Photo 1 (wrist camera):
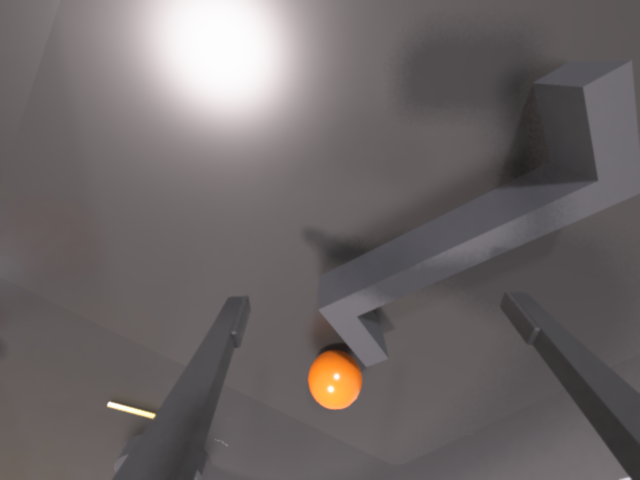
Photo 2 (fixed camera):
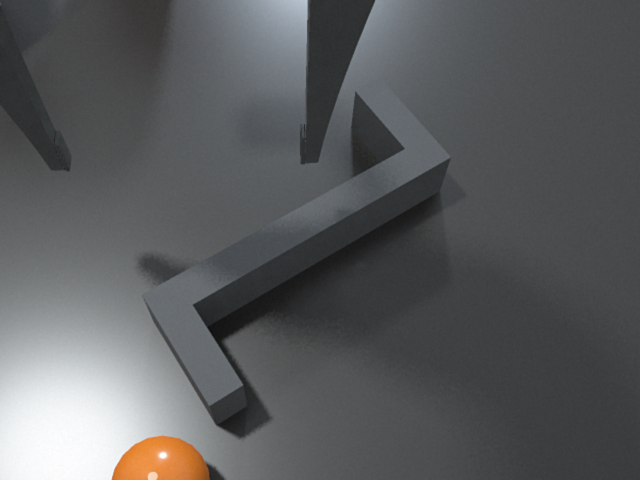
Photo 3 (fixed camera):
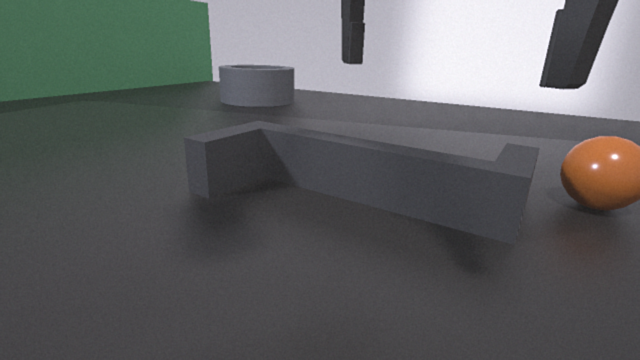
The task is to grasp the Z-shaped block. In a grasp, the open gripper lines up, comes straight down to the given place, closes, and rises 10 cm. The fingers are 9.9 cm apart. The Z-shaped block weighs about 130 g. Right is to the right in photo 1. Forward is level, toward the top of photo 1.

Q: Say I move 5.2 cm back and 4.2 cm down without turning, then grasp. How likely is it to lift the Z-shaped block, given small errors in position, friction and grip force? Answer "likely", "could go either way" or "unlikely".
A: could go either way

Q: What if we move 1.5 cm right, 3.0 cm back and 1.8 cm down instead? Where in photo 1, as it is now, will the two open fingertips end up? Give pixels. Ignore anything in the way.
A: (294, 322) and (494, 320)

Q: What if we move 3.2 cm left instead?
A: (171, 301) and (420, 298)

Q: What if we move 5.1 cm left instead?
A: (123, 301) and (371, 297)
